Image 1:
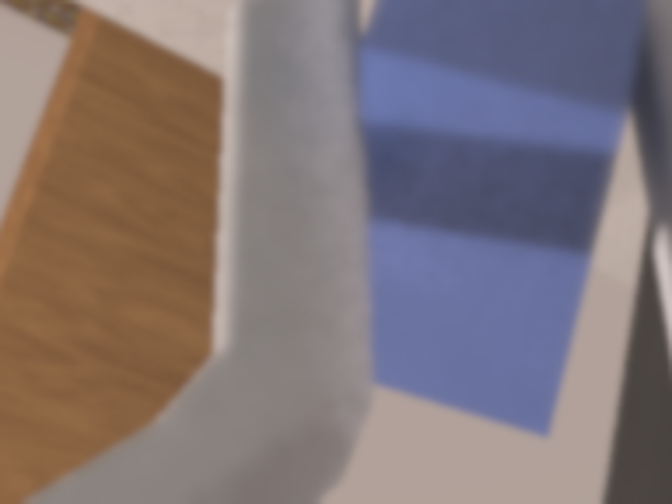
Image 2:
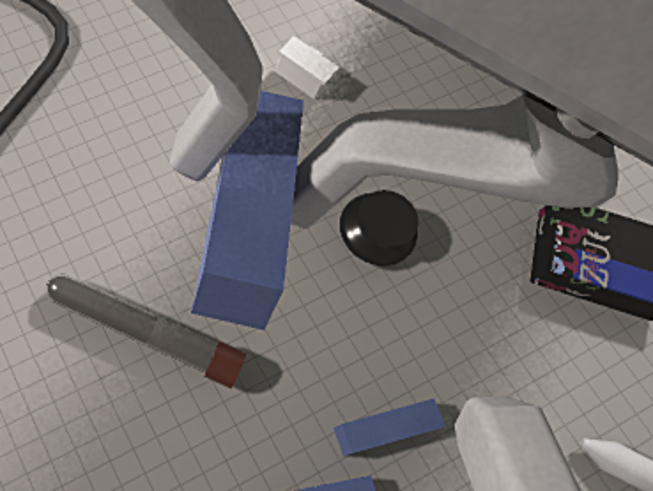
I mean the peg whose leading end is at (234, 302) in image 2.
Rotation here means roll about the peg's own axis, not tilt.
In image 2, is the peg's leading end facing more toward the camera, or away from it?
Toward

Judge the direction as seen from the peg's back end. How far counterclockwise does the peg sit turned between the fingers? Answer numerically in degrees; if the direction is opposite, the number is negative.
-17.9

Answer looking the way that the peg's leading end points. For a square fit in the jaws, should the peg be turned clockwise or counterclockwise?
Counterclockwise

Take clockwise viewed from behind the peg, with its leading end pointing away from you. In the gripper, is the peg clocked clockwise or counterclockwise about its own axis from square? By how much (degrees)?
Clockwise, 17.9°

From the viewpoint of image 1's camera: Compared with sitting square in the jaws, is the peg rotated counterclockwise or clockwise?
Clockwise
